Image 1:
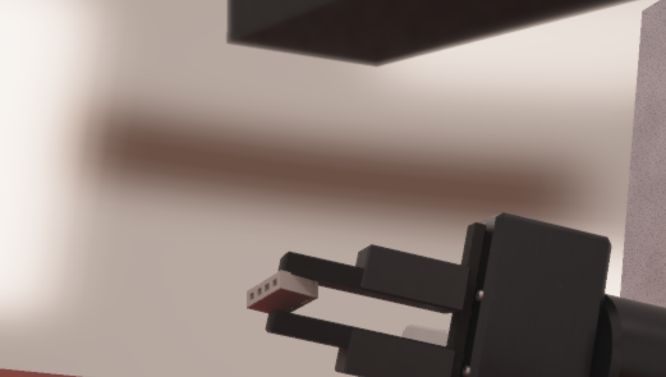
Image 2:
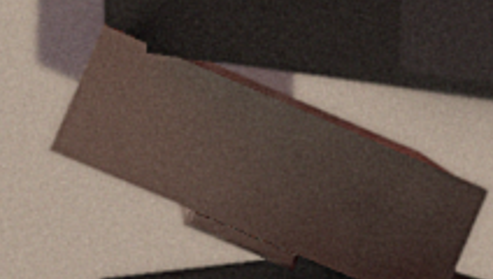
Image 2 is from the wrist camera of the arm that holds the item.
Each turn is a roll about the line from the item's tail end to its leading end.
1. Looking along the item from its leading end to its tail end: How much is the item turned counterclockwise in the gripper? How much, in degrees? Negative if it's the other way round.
23
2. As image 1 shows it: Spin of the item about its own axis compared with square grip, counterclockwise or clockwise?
counterclockwise
